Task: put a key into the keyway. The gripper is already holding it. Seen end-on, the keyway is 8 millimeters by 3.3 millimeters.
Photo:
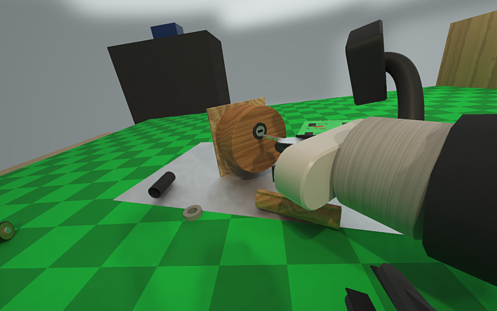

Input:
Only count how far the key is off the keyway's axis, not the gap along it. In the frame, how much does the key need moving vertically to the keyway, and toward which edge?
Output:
4.5 mm, toward the top edge
